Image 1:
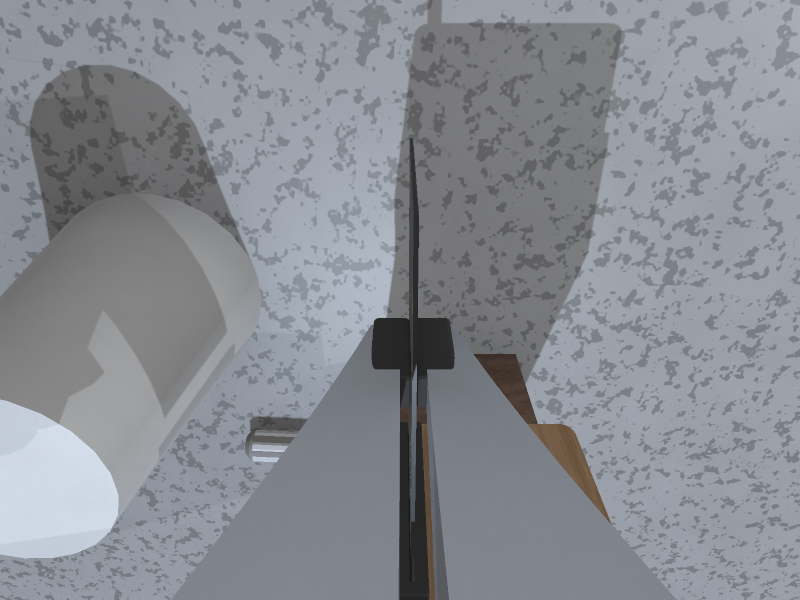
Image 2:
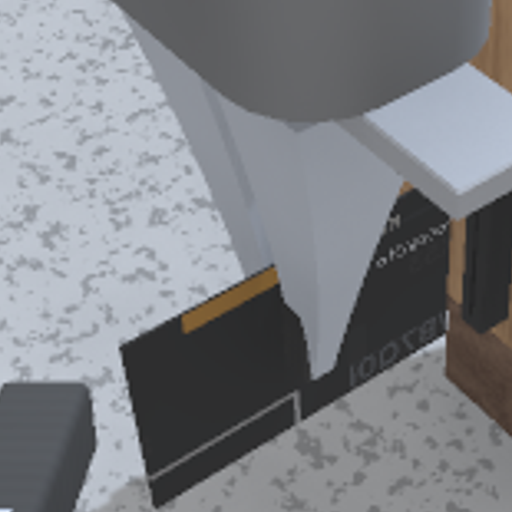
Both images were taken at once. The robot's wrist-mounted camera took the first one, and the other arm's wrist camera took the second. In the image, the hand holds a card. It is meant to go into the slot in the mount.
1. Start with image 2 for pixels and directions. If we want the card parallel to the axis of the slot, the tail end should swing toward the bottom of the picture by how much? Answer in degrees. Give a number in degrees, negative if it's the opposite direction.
0
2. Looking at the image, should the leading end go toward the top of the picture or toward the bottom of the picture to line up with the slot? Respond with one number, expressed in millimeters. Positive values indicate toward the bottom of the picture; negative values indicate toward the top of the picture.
0.0
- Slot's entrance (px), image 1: (410, 493)
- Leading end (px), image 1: (410, 472)
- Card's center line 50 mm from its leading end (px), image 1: (412, 319)
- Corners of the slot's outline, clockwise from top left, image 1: (407, 430), (411, 430), (414, 577), (409, 577)
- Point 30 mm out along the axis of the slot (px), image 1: (411, 412)
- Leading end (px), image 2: (448, 255)
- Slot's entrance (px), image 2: (475, 240)
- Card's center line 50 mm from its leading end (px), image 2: (277, 354)
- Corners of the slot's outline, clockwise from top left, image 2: (479, 154), (482, 157), (472, 316), (469, 313)
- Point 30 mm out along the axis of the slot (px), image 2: (377, 296)
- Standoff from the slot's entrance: 8.5 mm
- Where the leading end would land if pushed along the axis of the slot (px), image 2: (475, 240)
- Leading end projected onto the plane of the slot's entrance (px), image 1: (410, 493)
